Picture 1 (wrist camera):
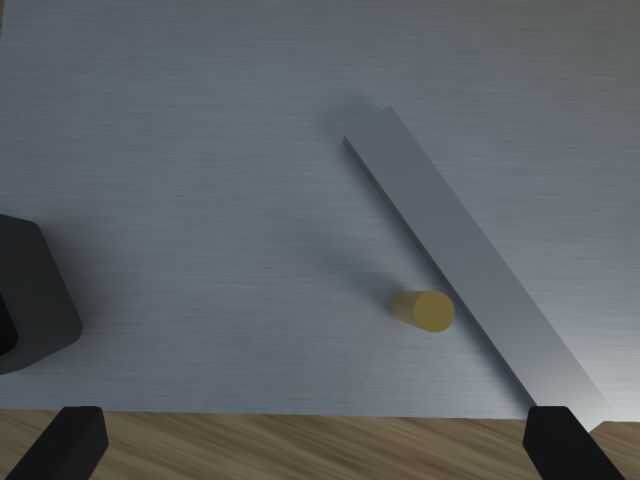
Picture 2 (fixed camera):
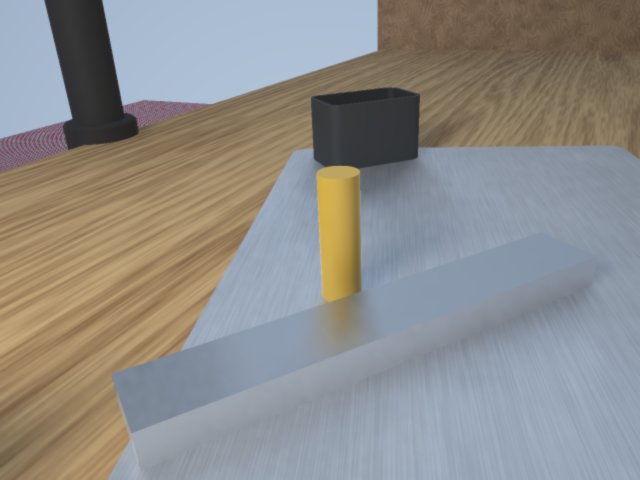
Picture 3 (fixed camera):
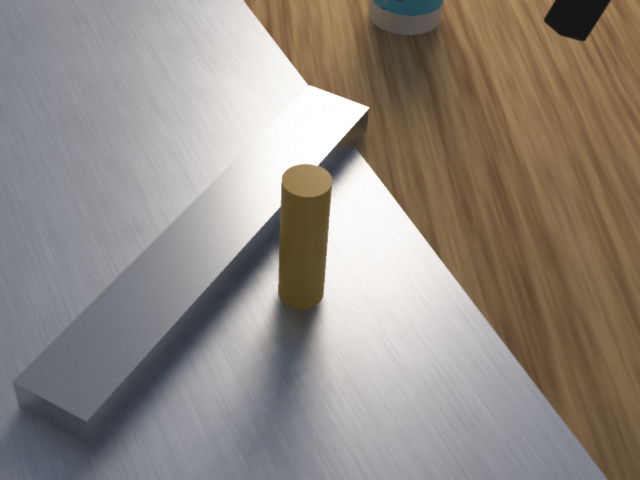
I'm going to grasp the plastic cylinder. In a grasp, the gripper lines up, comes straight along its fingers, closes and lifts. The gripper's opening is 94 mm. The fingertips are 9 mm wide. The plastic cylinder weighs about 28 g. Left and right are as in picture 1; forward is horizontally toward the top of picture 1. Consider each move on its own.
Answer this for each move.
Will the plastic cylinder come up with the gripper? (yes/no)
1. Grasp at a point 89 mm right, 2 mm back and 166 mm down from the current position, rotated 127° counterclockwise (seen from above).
no
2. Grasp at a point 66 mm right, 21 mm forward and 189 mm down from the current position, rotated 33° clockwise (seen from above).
yes
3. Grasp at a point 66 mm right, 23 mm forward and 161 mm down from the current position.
yes
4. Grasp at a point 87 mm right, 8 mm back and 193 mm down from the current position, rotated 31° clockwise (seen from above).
no
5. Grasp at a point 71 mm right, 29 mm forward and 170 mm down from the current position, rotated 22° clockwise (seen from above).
yes
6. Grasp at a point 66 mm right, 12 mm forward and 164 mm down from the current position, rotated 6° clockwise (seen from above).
yes
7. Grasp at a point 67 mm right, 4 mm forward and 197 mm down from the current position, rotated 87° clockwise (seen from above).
yes
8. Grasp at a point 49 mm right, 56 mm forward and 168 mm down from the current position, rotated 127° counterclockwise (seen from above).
no
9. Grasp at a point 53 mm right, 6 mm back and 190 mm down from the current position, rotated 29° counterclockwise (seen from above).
no
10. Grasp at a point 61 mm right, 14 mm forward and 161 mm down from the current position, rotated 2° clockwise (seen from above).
yes
